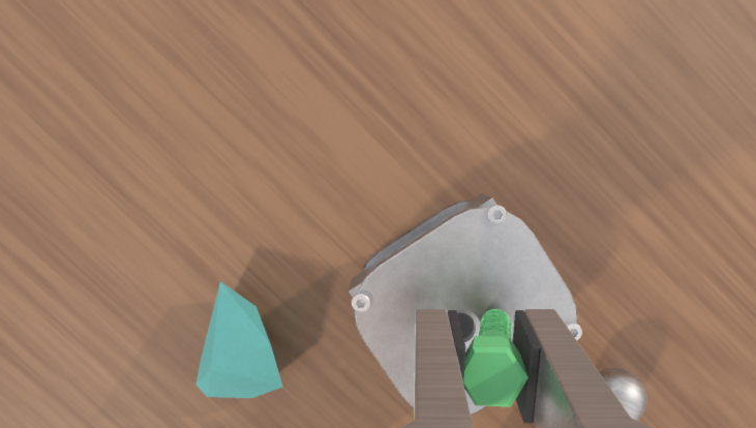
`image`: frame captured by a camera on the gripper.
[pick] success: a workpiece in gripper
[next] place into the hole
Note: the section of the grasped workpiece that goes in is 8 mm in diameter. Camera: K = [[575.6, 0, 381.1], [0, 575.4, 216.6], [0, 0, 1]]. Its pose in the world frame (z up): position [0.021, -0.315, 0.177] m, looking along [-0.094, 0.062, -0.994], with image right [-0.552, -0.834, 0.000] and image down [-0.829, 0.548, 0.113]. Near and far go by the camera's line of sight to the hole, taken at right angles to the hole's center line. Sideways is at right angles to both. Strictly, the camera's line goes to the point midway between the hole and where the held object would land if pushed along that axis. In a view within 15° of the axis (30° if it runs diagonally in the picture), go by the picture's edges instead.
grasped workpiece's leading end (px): (495, 322)
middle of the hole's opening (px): (460, 329)
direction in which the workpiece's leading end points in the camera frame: [0.22, -0.12, 0.97]
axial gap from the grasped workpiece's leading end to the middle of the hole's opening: 2 mm
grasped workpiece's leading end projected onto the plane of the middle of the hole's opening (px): (494, 320)
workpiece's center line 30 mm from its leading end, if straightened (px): (523, 364)
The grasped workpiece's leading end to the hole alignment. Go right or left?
left
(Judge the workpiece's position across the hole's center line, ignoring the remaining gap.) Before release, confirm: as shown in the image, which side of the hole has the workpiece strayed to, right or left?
Right
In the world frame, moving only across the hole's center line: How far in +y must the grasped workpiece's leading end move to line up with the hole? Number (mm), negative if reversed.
9
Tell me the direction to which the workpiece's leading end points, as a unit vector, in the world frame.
[-0.11, -0.18, -0.98]
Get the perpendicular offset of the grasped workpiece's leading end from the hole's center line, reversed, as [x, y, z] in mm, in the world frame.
[3.0, 8.9, 0.0]
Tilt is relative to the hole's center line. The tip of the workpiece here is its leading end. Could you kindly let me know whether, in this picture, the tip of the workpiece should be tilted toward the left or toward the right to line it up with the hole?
The tip should be tilted toward the left.
